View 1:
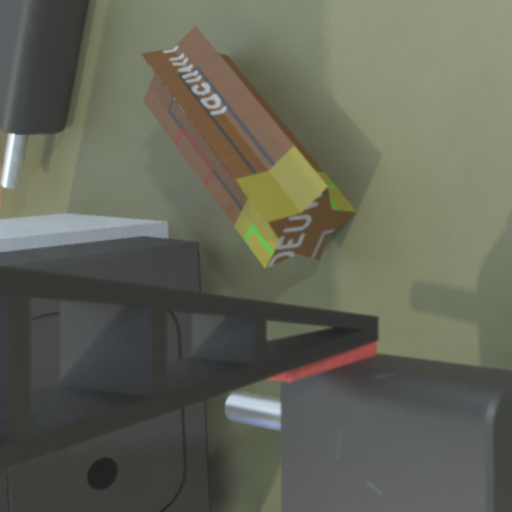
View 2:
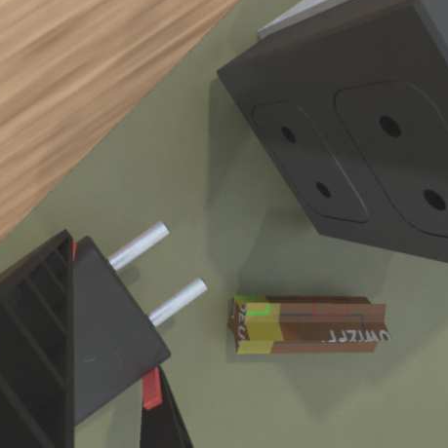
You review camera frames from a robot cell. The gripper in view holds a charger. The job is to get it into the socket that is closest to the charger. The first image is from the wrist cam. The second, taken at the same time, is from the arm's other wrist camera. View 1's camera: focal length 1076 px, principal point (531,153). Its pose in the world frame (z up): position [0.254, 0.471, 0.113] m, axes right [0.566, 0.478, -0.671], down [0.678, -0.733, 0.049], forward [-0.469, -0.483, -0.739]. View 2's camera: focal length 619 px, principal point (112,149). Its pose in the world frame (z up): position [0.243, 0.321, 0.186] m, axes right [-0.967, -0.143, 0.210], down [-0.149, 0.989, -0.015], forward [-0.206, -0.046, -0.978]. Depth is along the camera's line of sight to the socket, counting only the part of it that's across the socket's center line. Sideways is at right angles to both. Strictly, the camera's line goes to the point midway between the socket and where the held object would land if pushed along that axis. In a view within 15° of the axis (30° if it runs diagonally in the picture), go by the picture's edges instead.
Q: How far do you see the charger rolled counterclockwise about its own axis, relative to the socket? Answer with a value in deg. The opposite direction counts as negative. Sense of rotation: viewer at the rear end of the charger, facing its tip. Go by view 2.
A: -3
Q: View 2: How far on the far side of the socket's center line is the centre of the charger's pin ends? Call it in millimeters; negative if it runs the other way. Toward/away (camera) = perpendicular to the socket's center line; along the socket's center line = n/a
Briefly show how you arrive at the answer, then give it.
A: View 2: tip at (185,254), socket at (306,162)
View 1: tip at (235,470), socket at (100,420)
Let g be the gap along the axis, d the offset away from view 2's camera, and s the offset downward in view 2
s ≈ 0.2 mm
In view 2 it looks 39.7 mm out along the axis: 0.92 g + 0.4 d = 39.7
In view 1 it looks 0.3 mm across the axis (down is positive): -0.75 d - 0.66 s = 0.3
Solving: g = 43.4 mm, d = -0.6 mm
Answer: -0.6
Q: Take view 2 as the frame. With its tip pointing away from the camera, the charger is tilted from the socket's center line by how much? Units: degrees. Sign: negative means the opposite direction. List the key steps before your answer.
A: If it were straight, the charger would be seen about 80° from end-on
It's seen about 86° from end-on
Its rear end leans 86 - 80 = 6° away from the camera, so its tip points toward the camera
Answer: -6
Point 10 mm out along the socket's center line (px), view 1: (127,430)
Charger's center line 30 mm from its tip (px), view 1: (382,505)
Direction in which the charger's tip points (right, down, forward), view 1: [-0.80, 0.02, 0.59]
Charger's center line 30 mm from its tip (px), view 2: (94,320)
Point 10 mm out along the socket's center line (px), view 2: (279,182)
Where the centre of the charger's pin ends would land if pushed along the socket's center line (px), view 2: (307,162)
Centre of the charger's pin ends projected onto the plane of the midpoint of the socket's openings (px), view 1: (96,420)
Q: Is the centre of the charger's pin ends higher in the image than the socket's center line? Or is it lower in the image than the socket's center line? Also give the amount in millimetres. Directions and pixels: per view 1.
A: Lower, 0.3 mm
